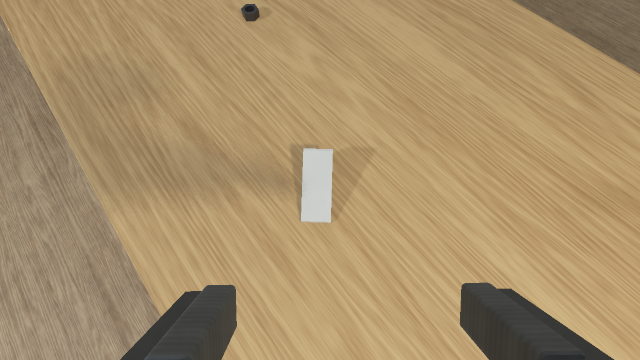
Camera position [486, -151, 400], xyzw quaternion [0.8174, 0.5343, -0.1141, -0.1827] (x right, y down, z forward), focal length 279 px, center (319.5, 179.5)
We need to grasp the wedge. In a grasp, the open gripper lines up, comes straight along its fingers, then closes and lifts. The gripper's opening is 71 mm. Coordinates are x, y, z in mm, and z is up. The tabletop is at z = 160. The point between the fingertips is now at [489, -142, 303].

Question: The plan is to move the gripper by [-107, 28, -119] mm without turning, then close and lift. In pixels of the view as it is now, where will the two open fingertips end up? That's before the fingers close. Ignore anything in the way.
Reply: [267, 169] and [349, 169]

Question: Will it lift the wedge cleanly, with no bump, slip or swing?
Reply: No.

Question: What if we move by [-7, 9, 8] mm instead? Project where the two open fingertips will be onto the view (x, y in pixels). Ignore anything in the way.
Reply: [252, 270] and [482, 268]

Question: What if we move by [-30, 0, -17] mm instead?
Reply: [227, 234] and [397, 233]
